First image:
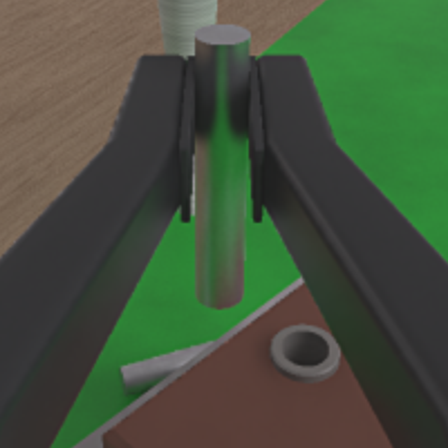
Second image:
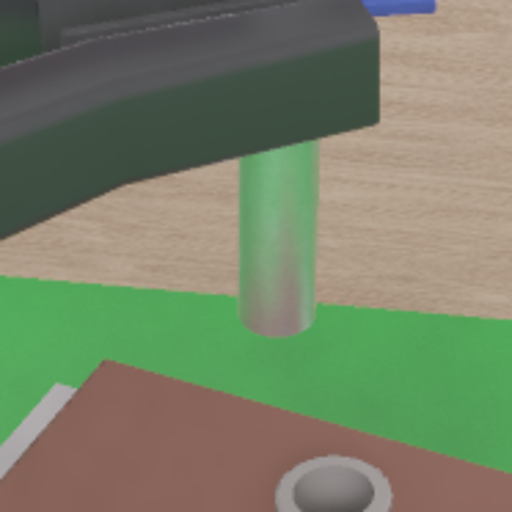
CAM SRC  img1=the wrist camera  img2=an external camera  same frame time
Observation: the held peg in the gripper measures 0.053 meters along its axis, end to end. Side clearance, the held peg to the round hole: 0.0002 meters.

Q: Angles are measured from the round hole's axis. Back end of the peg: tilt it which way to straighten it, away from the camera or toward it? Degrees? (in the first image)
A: Toward the camera, 1.6°

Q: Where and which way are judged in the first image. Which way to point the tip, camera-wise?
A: Away from the camera.

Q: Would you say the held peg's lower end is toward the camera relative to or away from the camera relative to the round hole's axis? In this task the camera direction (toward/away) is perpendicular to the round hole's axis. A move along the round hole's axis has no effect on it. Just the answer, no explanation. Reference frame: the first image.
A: Toward

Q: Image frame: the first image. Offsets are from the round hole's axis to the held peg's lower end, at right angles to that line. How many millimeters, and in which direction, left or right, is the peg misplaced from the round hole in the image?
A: 17 mm, left
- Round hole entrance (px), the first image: x=305, y=348
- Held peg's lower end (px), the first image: x=219, y=292
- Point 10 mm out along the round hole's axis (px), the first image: x=307, y=308
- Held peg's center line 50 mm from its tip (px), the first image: x=222, y=48
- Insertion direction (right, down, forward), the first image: [0.00, 0.91, 0.41]
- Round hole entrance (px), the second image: x=333, y=492
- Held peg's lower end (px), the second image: x=277, y=313
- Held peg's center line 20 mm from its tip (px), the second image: x=279, y=173
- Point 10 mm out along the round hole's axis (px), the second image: x=333, y=427
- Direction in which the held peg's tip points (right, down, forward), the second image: [-0.08, 0.82, 0.57]
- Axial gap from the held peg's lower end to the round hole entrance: 15 mm
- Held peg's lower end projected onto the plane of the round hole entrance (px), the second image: x=279, y=407
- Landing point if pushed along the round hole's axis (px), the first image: x=219, y=351
